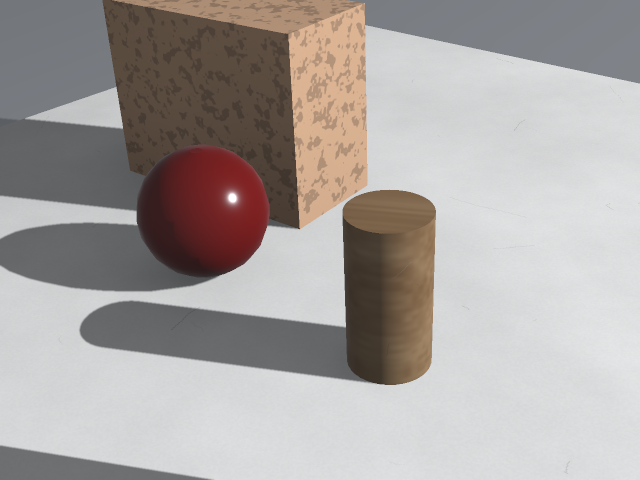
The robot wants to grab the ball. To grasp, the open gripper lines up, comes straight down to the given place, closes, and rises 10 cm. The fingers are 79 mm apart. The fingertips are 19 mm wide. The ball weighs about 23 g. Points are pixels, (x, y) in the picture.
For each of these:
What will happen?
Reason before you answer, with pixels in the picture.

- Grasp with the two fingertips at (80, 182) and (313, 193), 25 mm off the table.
Way in: clear.
The fingers overlap it by 17 mm from their tips.
Width at the pads: 40 mm
Once gripped, the pads press on it about 10° from head-on.
Weight: about 23 g
Center of mass: (203, 211), 8 mm horizontally from the middle of where it's gripped
The pads can hold that.
Answer: It's held firmly, and lifts cleanly.
